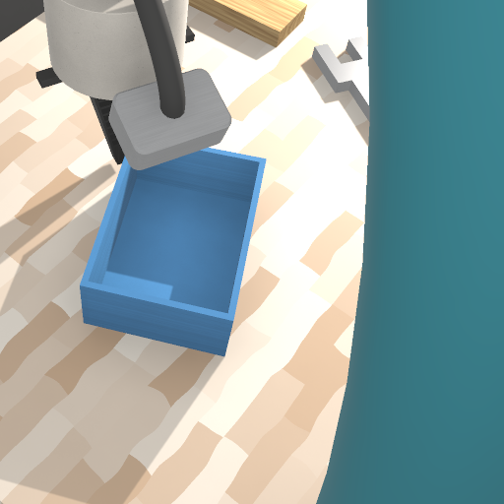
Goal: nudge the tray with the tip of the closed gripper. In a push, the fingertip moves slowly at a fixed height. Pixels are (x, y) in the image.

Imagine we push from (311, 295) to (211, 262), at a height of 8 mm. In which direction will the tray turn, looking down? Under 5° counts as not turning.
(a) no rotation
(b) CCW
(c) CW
a
